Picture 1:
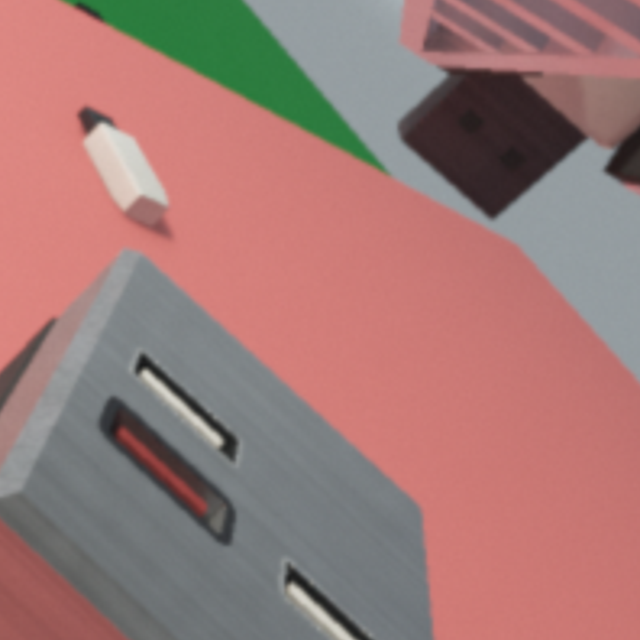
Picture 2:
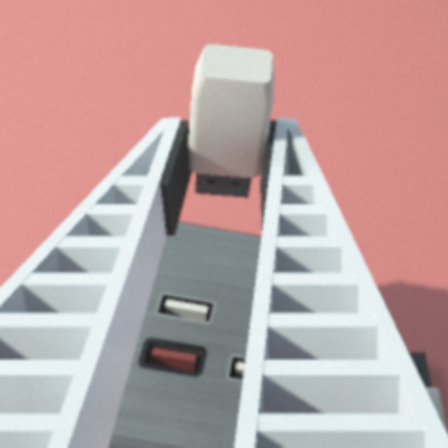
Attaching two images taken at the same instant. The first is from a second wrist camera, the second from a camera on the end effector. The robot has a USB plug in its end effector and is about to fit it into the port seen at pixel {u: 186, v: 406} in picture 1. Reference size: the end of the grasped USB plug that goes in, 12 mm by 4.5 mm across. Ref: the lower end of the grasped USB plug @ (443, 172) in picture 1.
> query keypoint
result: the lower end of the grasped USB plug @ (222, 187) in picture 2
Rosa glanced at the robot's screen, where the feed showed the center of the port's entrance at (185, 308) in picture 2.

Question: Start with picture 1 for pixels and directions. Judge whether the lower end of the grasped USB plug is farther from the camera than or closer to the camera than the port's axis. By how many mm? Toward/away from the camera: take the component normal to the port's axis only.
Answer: Farther, 15 mm
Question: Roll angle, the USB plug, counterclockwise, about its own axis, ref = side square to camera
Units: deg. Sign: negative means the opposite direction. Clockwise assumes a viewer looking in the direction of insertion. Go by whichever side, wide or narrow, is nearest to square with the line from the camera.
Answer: 20.3
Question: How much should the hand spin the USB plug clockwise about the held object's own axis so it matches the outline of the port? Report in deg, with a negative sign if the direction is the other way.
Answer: 6.8
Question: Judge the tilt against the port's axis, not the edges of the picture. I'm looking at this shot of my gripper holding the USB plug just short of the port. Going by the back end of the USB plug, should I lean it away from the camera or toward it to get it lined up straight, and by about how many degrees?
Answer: Away from the camera, 2.7°
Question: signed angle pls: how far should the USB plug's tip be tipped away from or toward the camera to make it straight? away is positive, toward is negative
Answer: -2.7°
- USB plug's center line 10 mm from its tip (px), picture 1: (523, 100)
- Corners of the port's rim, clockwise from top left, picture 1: (141, 350), (239, 440), (234, 465), (132, 371)
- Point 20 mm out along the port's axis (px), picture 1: (337, 260)
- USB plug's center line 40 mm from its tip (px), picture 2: (235, 73)
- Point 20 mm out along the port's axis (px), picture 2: (187, 263)
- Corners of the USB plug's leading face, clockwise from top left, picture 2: (196, 176), (250, 181), (248, 198), (194, 194)
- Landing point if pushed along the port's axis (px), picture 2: (216, 257)
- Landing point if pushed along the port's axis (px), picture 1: (235, 373)
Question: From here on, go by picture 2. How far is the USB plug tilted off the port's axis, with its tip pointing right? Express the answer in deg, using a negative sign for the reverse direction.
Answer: -0.7
